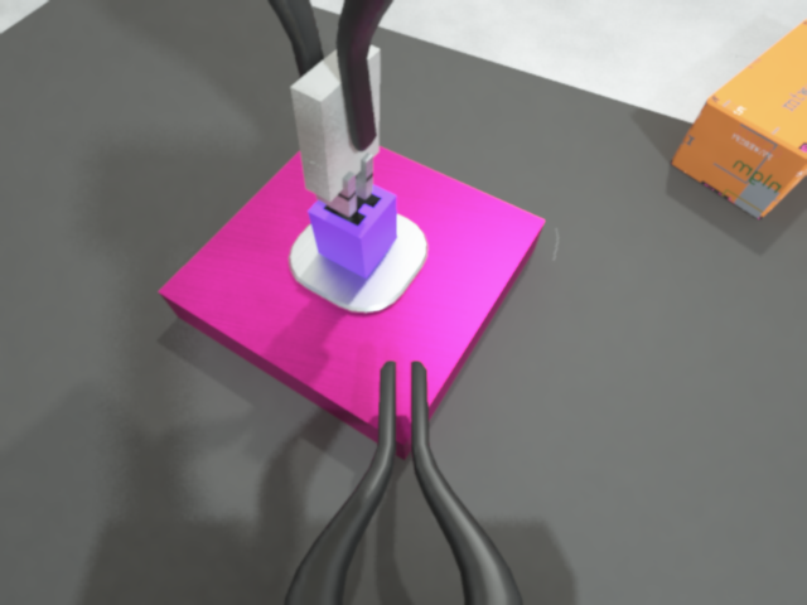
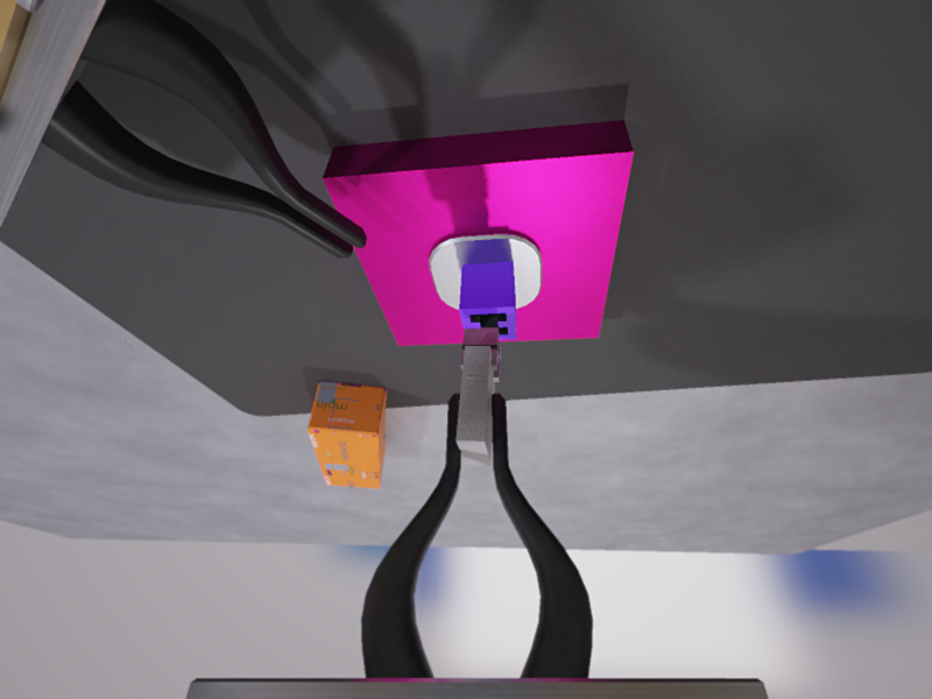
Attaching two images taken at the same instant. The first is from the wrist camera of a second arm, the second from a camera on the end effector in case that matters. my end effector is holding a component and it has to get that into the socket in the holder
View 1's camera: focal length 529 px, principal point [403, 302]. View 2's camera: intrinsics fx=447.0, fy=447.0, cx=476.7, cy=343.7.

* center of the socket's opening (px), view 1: [352, 203]
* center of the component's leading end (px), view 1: [344, 196]
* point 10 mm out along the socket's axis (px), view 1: [348, 172]
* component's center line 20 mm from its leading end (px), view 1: [340, 123]
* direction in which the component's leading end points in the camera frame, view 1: [-0.05, 0.52, 0.86]
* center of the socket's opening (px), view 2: [489, 324]
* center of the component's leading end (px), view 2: [483, 336]
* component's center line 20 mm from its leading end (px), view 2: [478, 406]
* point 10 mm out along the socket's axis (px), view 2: [488, 354]
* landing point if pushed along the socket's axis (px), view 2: [483, 317]
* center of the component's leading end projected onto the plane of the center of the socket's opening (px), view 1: [347, 216]

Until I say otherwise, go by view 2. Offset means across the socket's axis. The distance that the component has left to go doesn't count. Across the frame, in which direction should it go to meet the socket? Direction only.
right

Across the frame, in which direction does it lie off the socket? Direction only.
left

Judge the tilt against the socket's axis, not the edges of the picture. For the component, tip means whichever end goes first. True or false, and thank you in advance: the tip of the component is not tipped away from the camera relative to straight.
True

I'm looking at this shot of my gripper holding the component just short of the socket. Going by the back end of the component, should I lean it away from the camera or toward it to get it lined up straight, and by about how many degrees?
Toward the camera, 2.7°

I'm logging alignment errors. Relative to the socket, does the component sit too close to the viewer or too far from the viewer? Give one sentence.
It sits too close to the viewer.

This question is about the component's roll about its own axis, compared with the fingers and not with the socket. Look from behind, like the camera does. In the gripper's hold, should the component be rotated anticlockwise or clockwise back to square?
It should be rotated clockwise by 6.2 degrees.

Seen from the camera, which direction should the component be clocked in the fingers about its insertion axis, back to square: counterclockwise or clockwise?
clockwise

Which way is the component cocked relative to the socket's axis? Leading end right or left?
right

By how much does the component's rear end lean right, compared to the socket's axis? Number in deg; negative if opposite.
-2.2

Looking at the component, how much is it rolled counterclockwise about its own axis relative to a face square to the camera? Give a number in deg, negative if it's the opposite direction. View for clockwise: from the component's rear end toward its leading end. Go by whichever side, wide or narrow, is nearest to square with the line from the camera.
7.7
